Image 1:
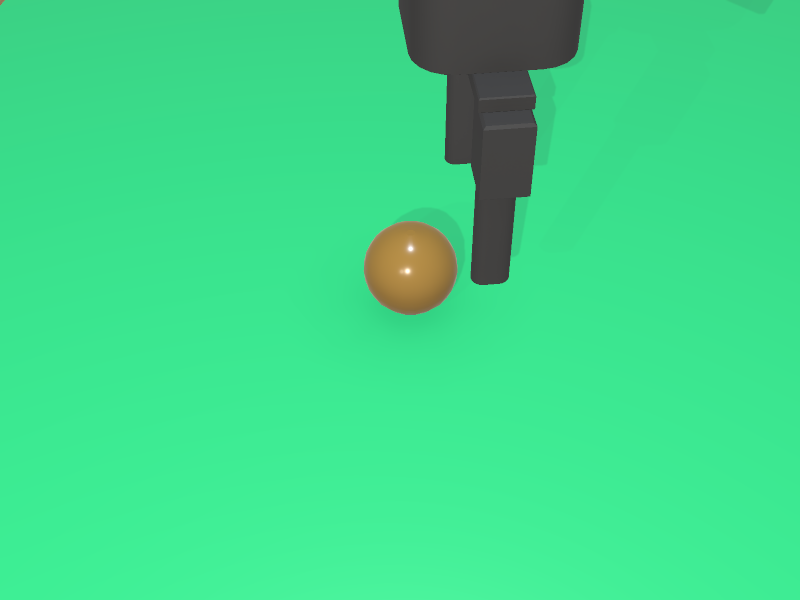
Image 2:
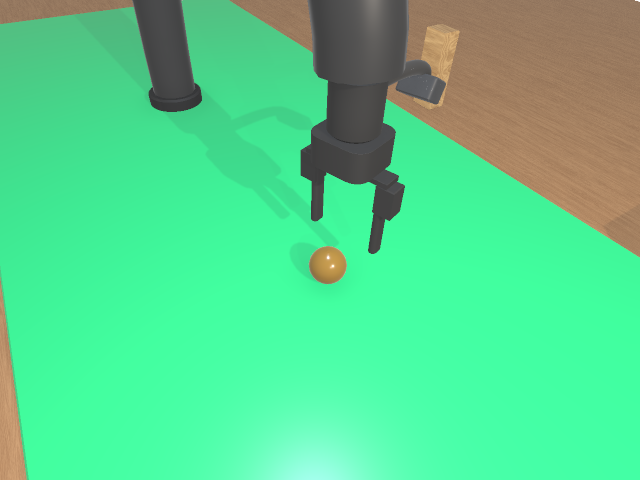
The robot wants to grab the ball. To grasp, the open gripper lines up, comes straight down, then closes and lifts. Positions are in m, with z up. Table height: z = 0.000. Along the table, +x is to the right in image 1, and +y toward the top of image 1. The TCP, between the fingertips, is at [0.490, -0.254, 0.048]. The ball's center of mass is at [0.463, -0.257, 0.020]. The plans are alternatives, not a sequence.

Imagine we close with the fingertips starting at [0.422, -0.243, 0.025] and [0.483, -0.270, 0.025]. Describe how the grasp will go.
It's held firmly, and lifts cleanly.

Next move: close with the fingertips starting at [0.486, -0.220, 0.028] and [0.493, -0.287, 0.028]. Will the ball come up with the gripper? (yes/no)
no

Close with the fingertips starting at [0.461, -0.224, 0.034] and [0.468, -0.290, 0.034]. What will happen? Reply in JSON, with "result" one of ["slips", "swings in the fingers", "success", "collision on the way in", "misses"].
{"result": "slips"}
